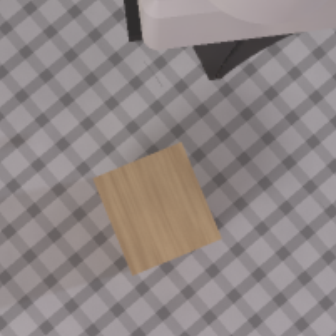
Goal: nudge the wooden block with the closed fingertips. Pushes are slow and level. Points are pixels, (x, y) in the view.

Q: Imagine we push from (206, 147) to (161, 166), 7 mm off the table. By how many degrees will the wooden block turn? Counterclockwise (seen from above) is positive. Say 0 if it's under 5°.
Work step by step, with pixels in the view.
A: In the view, it goes mostly left.
The center of mass is at (156, 211).
The push's line passes above the center of mass.
Pushing left, above the center of mass, turns it counterclockwise.
Answer: 31
